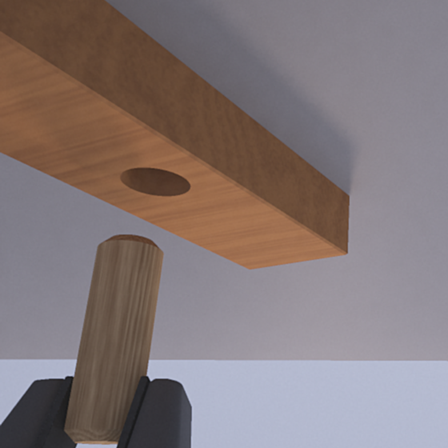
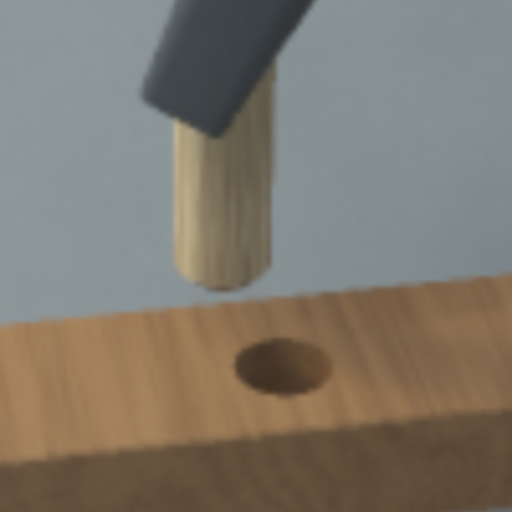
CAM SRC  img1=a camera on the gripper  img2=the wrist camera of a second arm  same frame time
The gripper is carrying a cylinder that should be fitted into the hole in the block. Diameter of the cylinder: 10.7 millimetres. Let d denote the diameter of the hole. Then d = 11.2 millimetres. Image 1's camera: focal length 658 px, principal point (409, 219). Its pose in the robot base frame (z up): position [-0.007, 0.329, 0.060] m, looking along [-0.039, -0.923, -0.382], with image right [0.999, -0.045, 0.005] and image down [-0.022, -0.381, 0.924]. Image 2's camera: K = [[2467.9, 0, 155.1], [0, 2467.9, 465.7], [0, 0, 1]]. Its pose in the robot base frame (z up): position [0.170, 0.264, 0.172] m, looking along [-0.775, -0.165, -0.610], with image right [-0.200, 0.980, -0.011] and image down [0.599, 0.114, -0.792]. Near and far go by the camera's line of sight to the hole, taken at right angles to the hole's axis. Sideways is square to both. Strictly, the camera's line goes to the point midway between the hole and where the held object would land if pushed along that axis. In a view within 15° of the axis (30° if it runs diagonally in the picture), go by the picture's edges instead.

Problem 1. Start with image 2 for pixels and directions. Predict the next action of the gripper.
Move the cylinder 7.0 mm right and 7.6 mm towards the camera. Then guide it straight in.
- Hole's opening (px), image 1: (155, 182)
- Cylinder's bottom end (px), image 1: (132, 241)
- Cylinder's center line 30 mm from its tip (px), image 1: (104, 420)
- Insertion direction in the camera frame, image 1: [-0.01, -0.92, 0.38]
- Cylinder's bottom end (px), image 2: (222, 273)
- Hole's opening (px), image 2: (283, 366)
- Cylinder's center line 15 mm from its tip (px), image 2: (223, 158)
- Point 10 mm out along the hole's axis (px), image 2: (285, 292)
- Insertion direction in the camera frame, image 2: [0.01, 0.79, 0.61]
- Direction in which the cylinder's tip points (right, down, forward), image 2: [0.01, 0.79, 0.62]
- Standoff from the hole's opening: 7.4 mm
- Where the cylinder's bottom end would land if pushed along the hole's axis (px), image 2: (222, 327)
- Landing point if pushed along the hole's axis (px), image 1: (139, 203)
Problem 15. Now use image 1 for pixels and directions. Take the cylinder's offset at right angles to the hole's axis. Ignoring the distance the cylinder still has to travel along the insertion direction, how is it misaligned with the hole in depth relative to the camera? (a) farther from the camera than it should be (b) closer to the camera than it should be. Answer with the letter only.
a
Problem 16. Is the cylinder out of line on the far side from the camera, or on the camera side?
On the far side from the camera, 10.1 mm.
